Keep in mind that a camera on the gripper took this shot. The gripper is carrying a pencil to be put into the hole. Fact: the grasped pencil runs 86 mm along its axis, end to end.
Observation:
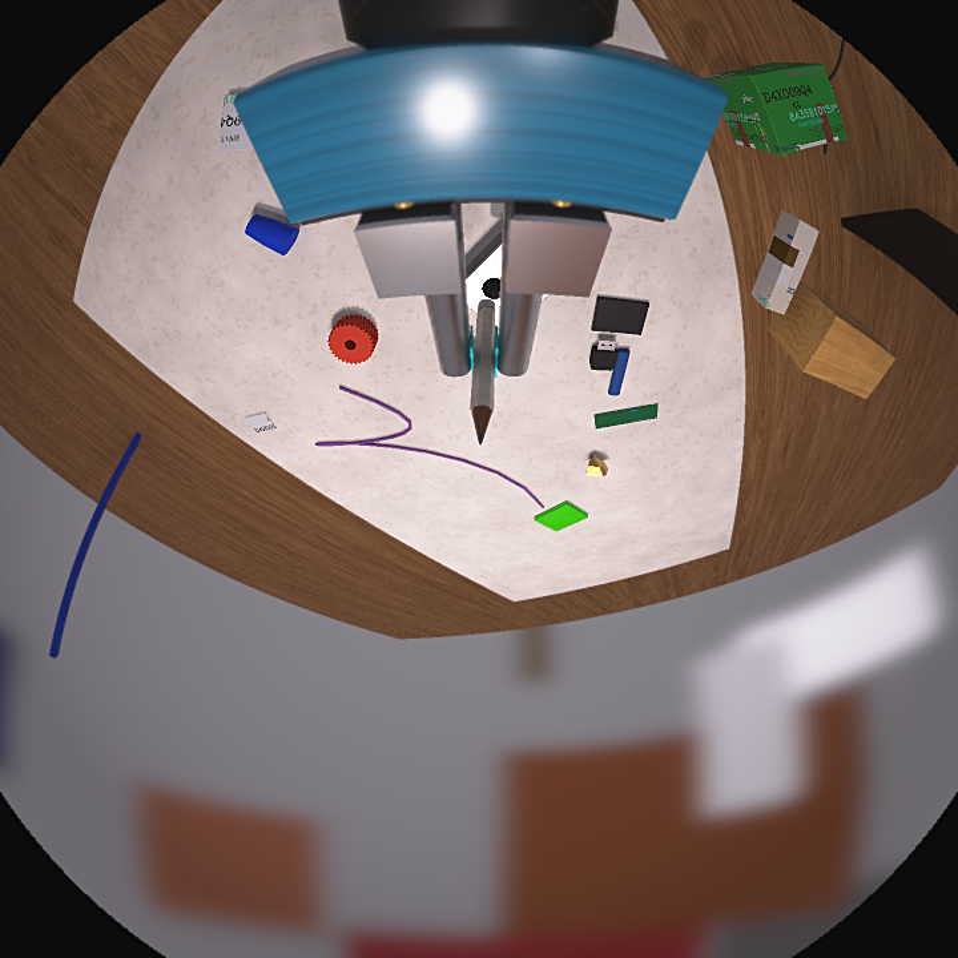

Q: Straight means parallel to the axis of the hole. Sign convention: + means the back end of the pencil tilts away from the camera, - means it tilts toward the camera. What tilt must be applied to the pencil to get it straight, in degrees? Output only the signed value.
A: -6.8
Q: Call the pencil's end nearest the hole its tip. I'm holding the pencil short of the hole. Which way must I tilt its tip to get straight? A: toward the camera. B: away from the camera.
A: B
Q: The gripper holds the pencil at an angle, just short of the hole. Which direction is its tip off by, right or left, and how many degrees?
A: Right, 1.7 degrees
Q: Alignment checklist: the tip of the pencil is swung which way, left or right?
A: right
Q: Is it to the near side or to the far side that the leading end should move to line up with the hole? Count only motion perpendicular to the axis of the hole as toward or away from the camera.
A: far side
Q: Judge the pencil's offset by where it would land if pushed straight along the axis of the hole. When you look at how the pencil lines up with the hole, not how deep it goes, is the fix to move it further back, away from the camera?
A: Yes
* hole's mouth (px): (494, 288)
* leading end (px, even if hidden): (486, 304)
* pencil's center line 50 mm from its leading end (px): (483, 371)
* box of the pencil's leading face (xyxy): [479, 298, 493, 310]
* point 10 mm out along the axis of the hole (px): (494, 295)
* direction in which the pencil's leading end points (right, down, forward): [0.04, -0.88, 0.48]
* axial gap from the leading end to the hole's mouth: 42.9 mm
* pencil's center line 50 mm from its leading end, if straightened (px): (486, 359)
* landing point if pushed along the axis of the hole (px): (486, 274)
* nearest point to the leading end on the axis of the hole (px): (495, 320)
